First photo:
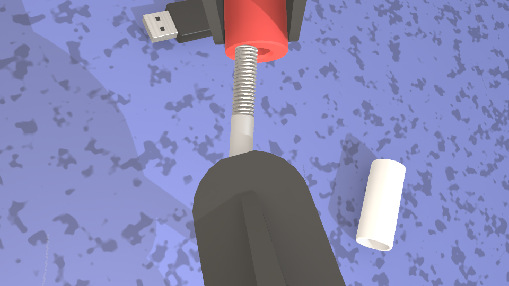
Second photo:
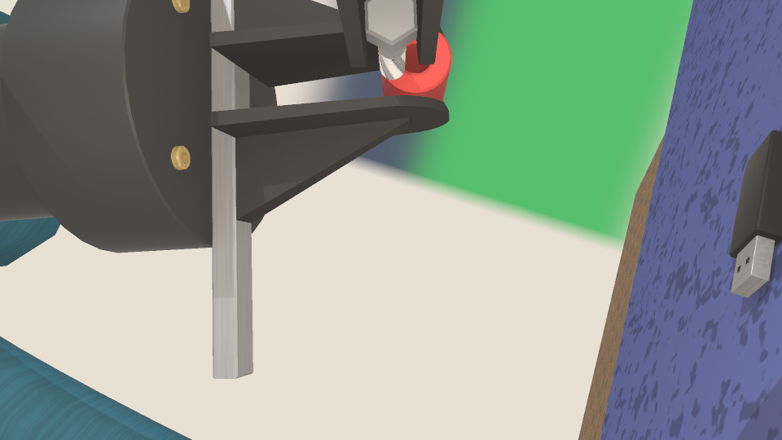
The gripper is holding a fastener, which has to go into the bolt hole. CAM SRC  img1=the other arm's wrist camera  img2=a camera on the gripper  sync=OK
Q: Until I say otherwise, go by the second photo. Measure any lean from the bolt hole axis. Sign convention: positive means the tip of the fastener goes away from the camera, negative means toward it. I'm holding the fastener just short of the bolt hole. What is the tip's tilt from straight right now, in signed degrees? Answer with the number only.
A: 5
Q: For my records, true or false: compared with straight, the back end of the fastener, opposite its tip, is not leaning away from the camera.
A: True
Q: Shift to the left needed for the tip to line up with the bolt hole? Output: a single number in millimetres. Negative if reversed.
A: -4.6
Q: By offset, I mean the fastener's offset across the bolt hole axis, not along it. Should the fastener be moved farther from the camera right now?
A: Yes
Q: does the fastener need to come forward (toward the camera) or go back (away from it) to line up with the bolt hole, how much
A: back, 2.4 mm
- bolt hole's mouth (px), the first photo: (256, 53)
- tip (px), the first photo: (246, 48)
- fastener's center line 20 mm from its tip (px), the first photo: (241, 140)
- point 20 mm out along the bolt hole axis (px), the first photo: (260, 141)
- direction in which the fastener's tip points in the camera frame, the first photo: [0.05, -0.99, 0.11]
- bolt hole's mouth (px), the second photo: (415, 57)
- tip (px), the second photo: (392, 68)
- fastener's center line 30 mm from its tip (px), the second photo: (390, 15)
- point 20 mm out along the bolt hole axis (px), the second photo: (418, 13)
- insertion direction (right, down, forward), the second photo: [0.02, 0.11, 0.99]
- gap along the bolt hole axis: 0.3 mm
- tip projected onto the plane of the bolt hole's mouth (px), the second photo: (392, 68)
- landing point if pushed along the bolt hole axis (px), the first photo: (246, 46)
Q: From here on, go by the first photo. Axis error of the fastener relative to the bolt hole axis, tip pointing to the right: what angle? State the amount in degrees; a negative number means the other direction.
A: 5
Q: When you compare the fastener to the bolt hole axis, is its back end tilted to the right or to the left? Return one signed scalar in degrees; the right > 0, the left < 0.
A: -5
